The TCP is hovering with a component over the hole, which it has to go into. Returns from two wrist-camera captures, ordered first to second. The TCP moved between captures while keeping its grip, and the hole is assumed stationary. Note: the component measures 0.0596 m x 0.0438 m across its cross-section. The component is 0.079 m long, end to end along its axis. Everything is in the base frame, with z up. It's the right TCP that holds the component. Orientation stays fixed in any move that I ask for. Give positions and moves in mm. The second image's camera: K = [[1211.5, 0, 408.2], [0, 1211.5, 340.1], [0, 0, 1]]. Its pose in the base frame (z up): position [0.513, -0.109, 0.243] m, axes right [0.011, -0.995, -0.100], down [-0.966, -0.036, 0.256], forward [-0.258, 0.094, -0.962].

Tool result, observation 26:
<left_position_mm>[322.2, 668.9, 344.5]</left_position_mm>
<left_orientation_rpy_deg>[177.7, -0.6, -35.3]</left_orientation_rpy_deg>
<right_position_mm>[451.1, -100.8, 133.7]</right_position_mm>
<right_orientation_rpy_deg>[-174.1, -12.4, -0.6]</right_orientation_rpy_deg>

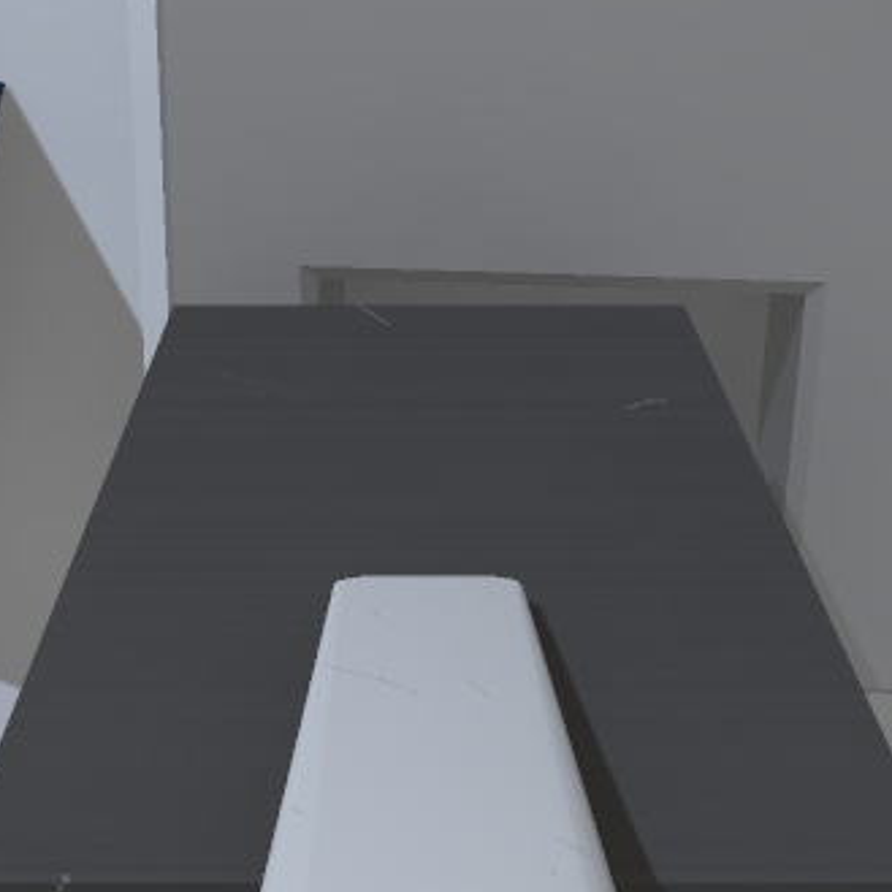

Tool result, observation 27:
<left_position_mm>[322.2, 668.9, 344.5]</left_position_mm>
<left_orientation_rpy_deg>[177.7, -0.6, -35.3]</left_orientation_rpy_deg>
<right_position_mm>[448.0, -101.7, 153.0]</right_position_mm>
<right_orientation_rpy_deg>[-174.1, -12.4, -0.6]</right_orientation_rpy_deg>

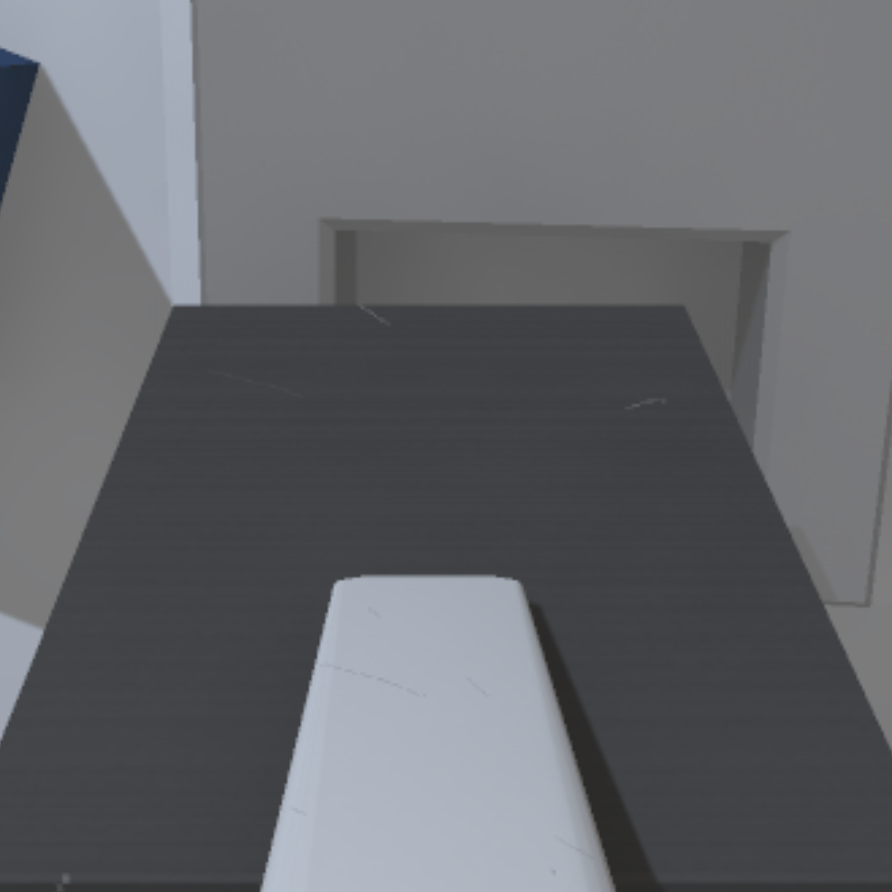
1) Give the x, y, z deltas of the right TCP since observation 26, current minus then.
[-3.1, -0.9, 19.3]
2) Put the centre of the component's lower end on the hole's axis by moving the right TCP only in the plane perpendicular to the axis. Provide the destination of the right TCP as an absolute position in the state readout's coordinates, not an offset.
[448.4, -116.3, 153.0]
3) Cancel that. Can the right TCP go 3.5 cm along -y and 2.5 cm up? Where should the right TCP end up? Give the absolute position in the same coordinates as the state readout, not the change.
[448.0, -136.7, 178.0]
